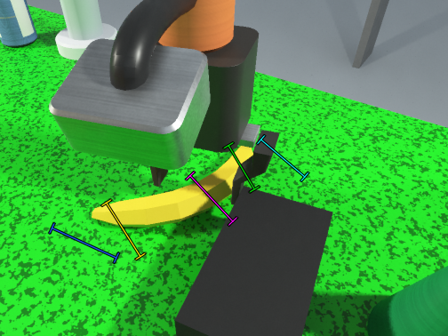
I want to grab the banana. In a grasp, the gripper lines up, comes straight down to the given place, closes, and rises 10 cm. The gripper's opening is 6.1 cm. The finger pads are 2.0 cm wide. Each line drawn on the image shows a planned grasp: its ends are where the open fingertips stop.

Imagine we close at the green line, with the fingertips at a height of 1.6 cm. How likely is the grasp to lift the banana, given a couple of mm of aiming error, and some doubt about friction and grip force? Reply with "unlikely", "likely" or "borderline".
unlikely
